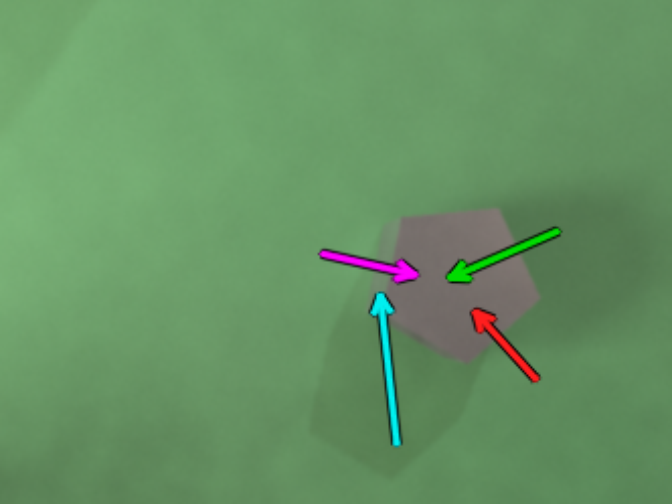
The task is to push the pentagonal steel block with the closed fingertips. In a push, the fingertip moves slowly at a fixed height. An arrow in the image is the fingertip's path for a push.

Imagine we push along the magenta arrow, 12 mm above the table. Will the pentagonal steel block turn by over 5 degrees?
No.
